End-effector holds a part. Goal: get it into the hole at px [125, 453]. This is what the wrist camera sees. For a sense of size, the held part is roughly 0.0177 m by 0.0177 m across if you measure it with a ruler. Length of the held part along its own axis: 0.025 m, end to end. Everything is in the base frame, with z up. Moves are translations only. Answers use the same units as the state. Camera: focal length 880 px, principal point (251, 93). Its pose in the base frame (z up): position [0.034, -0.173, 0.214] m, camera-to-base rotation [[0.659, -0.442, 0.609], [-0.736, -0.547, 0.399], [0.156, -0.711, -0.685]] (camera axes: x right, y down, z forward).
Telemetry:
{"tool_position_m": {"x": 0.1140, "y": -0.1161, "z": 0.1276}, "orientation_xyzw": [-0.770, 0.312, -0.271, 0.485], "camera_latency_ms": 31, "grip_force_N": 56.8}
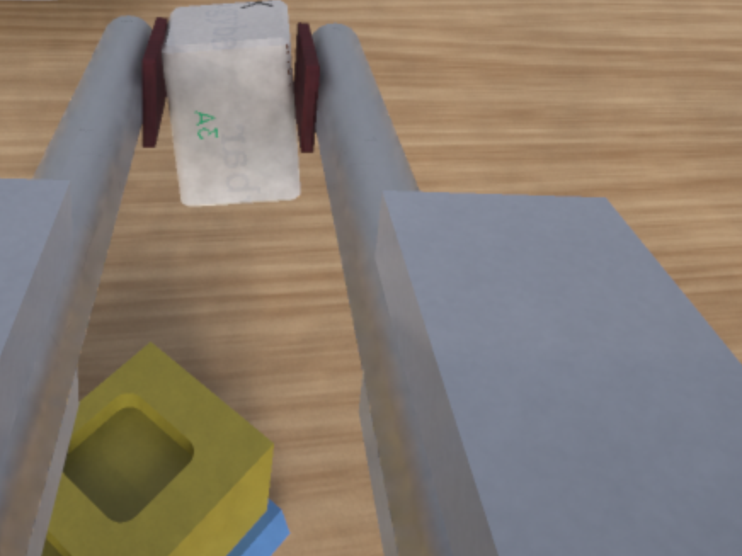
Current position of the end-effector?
{"x": 0.1140, "y": -0.1161, "z": 0.1276}
